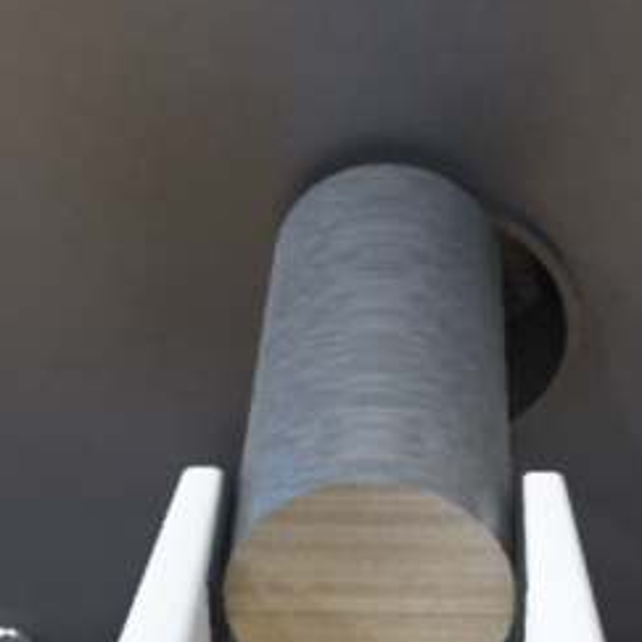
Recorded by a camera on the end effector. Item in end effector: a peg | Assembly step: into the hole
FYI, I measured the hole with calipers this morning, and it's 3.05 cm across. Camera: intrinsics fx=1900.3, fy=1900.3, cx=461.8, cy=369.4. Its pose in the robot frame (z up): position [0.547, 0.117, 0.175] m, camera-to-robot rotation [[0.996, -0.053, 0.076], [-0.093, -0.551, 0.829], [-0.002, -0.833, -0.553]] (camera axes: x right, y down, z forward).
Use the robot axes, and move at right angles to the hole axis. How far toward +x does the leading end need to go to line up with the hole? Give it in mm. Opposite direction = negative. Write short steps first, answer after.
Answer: Move to the right ≈ 5.2 mm, along [0.99, -0.09, -0.05]
Move further from the camera ≈ 8.6 mm, along [-0.05, 0.01, -1.00]
x: 5.2 × 0.99 + 8.6 × -0.05 = 4.7 mm
Answer: 4.7

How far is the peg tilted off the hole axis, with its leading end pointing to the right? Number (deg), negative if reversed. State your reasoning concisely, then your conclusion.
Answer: Leading end at [388, 265]
50 mm back along its center line: [372, 548]
If it were straight, that would be at [369, 554]
The difference has a component of 2.9 px to the right
At about 11.41 px/mm, that's 2.9 / 11.41 = 0.3 mm
Its back end leans asin(0.3 / 50) = 0° that way
Answer: 0

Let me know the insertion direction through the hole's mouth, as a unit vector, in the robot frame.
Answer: [0.09, 1.00, 0.00]

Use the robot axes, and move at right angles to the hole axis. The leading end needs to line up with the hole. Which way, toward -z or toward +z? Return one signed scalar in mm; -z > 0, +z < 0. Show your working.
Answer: Move to the right ≈ 5.2 mm, along [0.99, -0.09, -0.05]
Move further from the camera ≈ 8.6 mm, along [-0.05, 0.01, -1.00]
z: 5.2 × -0.05 + 8.6 × -1.0 = -8.9 mm
Answer: 8.9

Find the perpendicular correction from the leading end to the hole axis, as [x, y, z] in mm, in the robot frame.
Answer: [4.7, -0.4, -8.9]

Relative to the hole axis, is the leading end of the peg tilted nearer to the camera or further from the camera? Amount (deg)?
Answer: 1 degree further

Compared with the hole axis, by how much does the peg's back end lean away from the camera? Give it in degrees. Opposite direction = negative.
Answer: -1

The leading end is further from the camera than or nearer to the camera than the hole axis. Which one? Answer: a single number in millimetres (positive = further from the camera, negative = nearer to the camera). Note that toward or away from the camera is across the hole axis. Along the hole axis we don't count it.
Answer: -8.6

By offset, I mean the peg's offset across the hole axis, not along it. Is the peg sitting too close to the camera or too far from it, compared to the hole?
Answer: Too close

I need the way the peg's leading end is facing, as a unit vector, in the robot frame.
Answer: [0.09, 1.00, -0.01]
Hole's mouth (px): [432, 331]
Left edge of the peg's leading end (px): [275, 260]
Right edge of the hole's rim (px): [567, 337]
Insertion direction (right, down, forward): [0.00, -0.55, 0.83]
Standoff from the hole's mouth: 0.3 mm
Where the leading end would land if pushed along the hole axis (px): [388, 263]
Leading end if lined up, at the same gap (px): [432, 333]
